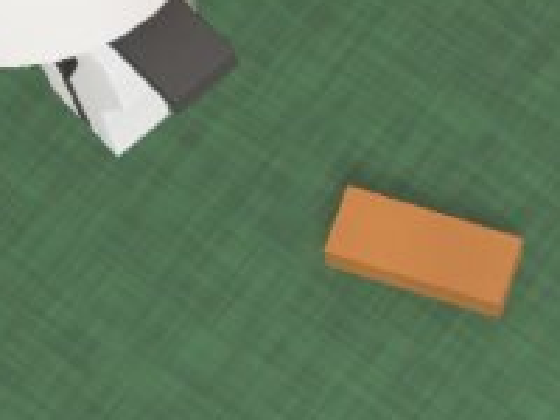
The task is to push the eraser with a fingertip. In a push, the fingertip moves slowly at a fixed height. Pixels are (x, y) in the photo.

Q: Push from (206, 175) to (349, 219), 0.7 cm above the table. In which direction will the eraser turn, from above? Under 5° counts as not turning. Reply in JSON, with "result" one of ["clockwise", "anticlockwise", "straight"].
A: {"result": "straight"}
